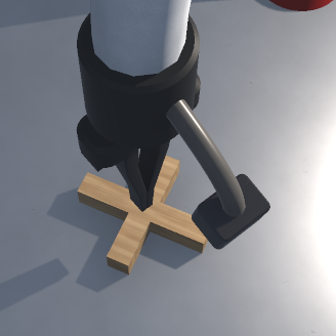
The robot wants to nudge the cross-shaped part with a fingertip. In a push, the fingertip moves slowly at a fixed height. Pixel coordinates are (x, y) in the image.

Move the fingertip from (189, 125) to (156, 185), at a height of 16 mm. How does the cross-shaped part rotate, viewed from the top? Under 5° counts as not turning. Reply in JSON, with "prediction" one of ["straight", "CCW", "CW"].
{"prediction": "straight"}
